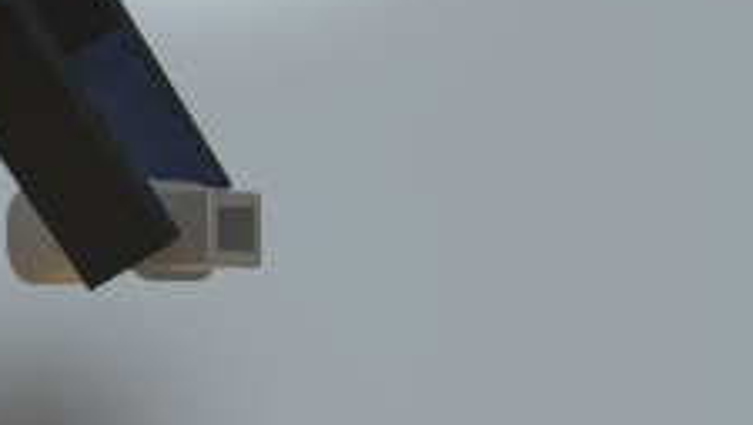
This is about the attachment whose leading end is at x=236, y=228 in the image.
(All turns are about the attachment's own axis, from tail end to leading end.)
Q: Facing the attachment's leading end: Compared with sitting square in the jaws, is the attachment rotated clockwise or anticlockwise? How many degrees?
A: Clockwise, 19°
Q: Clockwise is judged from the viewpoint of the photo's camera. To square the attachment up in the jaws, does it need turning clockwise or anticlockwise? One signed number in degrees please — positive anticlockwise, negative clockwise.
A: 19
